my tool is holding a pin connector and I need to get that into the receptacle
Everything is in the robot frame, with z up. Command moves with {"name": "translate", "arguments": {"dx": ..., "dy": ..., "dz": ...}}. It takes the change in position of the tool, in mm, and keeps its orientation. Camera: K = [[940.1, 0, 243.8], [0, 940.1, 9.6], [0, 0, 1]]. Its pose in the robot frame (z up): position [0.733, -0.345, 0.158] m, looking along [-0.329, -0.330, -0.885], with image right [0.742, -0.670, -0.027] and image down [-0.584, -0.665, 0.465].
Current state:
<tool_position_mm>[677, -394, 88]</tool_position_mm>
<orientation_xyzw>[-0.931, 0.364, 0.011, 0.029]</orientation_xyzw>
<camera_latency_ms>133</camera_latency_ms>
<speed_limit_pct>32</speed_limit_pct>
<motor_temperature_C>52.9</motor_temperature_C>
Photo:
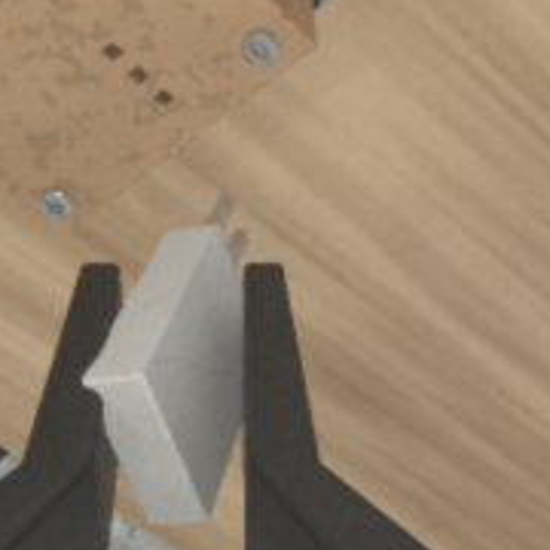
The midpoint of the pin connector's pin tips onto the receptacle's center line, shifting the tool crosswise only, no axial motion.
{"name": "translate", "arguments": {"dx": -8, "dy": 15, "dz": 0}}
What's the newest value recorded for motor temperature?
52.9 C
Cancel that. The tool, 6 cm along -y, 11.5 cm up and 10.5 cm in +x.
{"name": "translate", "arguments": {"dx": 105, "dy": -60, "dz": 115}}
